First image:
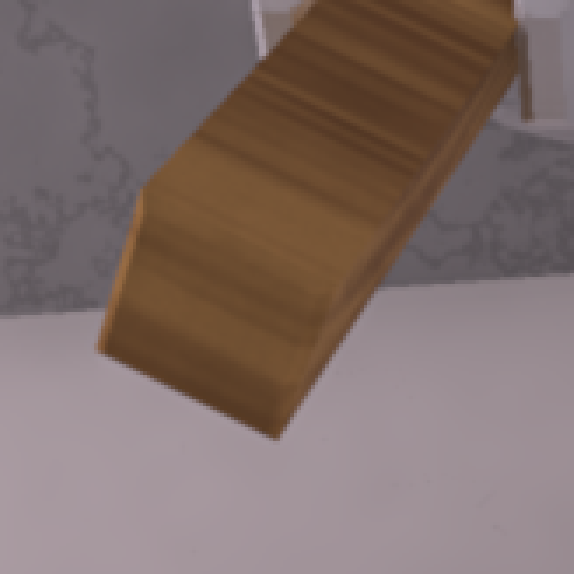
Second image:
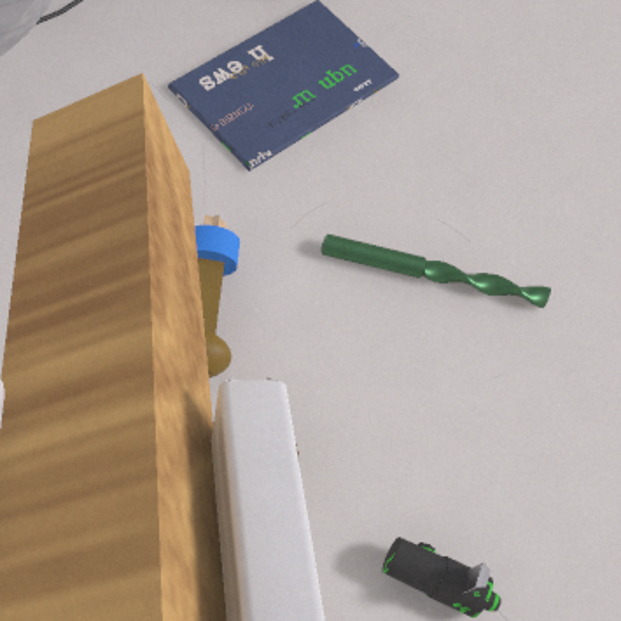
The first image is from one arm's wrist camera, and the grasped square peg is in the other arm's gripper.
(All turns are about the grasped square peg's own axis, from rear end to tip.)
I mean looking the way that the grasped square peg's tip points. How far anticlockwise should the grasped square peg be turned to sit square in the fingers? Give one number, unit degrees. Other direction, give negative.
-26

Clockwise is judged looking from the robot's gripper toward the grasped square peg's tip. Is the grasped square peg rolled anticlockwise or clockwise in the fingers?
Anticlockwise
